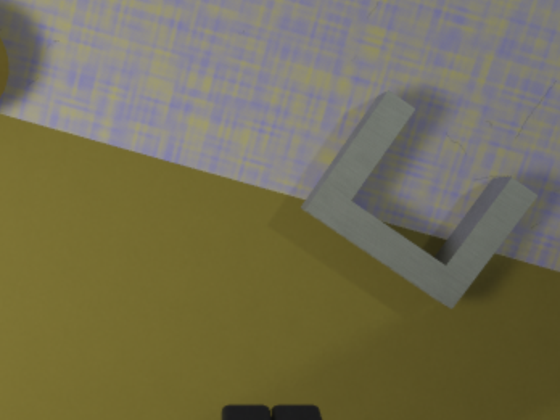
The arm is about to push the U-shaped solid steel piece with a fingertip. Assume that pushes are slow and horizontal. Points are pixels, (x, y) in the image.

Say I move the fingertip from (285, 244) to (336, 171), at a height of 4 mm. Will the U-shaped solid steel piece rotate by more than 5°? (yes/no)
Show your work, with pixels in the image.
In the image, it goes mostly up.
The center of mass is at (405, 214).
The push's line passes left of the center of mass.
Pushing up, left of the center of mass, turns it clockwise.
Answer: yes
